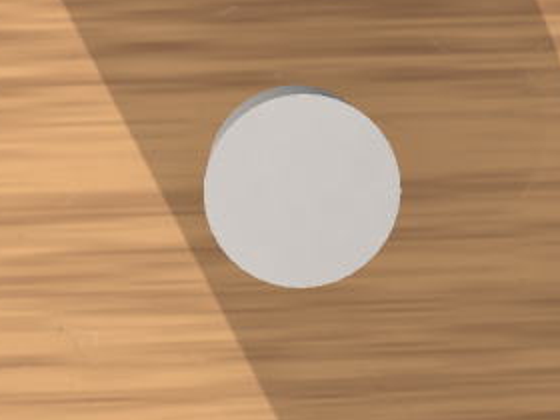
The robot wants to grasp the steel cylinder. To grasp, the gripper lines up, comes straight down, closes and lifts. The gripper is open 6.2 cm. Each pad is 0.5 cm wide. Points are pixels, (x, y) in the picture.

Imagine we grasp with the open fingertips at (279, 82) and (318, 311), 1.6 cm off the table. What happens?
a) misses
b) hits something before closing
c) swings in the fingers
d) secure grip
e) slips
d
